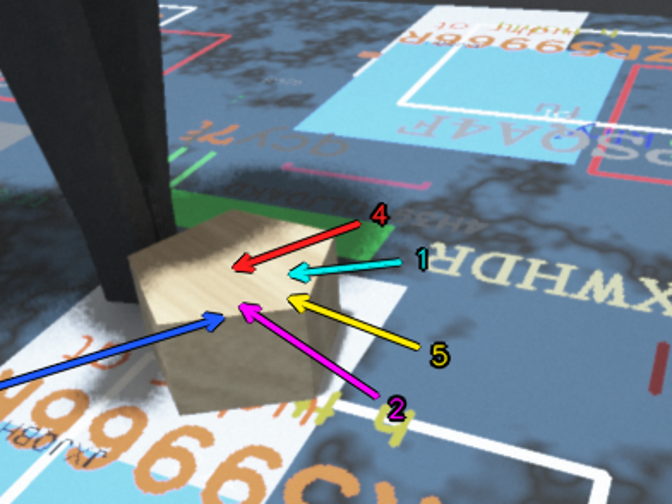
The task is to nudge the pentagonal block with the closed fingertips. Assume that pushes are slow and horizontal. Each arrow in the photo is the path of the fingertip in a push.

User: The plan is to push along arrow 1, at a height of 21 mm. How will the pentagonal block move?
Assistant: It slides along with almost no turn.
